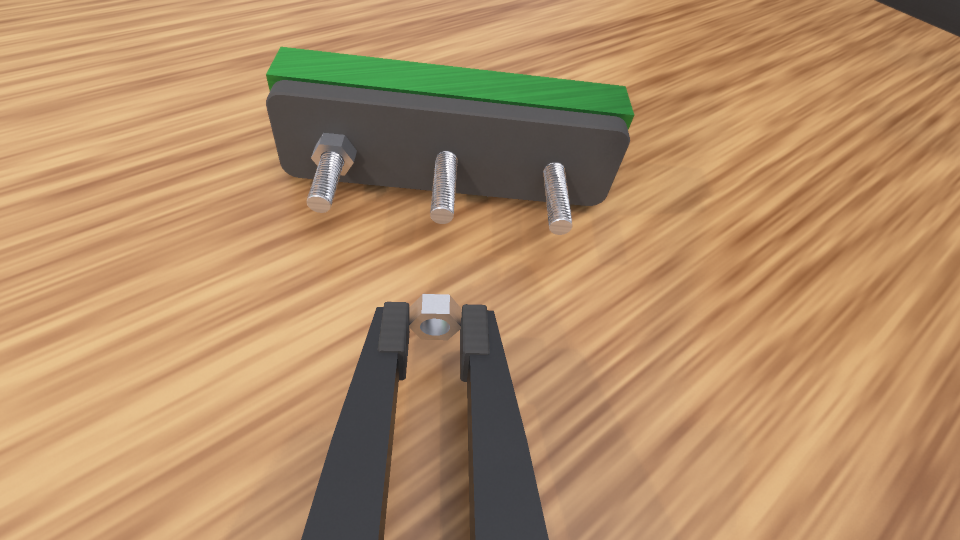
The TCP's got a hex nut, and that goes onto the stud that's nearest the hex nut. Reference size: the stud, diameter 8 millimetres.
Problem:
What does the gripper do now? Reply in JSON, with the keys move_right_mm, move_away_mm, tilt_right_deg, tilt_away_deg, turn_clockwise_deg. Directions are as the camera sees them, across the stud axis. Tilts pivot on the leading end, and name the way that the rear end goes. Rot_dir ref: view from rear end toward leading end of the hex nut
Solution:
{"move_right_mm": -0.6, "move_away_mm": -0.7, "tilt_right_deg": -2, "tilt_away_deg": 2, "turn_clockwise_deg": 0}
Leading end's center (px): x=435, y=307
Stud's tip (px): x=441, y=216
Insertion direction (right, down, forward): [0.02, -0.78, 0.63]
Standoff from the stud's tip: 0.0356 m
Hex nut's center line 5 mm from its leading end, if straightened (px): x=434, y=322
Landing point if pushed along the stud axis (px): x=443, y=217
